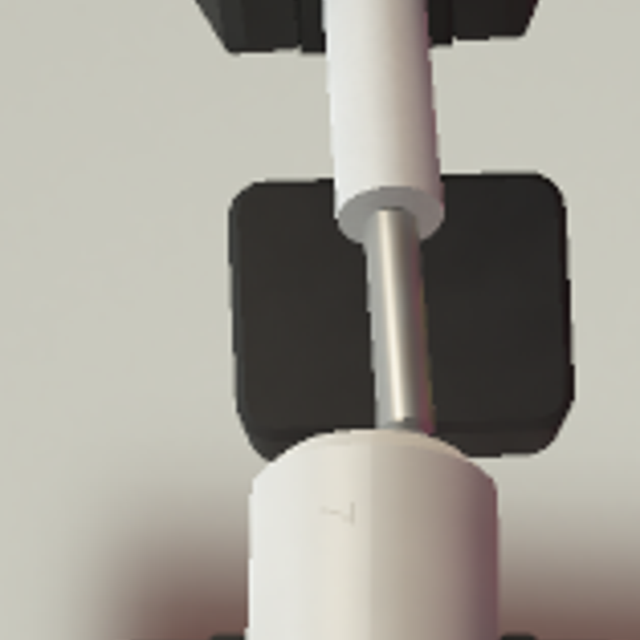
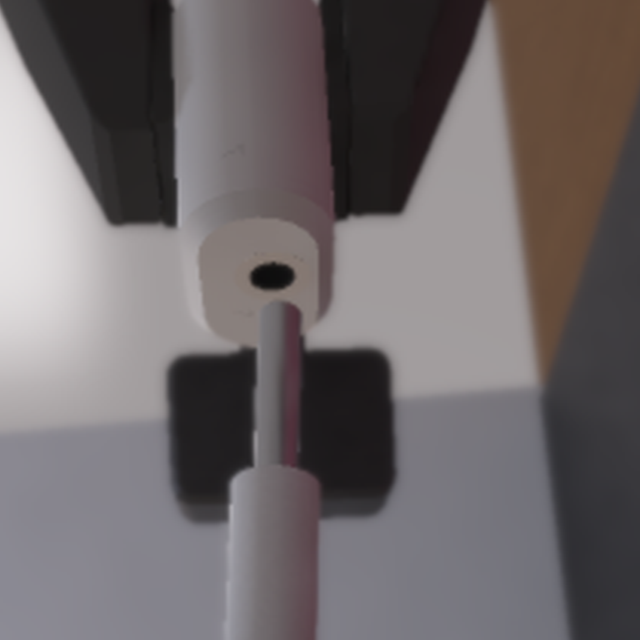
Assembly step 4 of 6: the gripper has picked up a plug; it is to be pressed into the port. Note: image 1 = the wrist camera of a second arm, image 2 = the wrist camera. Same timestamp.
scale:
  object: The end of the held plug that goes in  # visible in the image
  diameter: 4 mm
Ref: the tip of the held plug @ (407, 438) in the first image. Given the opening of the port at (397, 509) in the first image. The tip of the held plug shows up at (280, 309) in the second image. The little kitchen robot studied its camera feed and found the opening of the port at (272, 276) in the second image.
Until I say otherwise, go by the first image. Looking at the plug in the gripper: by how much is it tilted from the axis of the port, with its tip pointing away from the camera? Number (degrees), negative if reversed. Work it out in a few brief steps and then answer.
Tip at (407, 438)
30 mm back along its center line: (380, 79)
If it were straight, that would be at (408, 72)
The difference has a component of 6.8 px away from the camera
At about 8.4 px/mm, that's 6.8 / 8.4 = 0.8 mm
Its tail end leans asin(0.8 / 30) = 2° that way, so its tip points towards the camera
So: -2
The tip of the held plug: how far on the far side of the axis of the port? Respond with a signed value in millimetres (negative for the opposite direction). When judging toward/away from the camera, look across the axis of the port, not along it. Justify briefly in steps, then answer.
Tip at (407, 438), port at (397, 509)
Gap along the axis ≈ 8.2 mm
Pushed straight in, it lands at (406, 547)
Its miss has a component of 37.8 px away from the camera
Scale that way ≈ 5.6 px/mm
Offset = 37.8 / 5.6 = 6.8 mm
So: 6.8
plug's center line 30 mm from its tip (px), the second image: (272, 614)
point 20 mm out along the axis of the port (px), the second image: (281, 462)
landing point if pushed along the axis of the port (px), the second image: (276, 231)
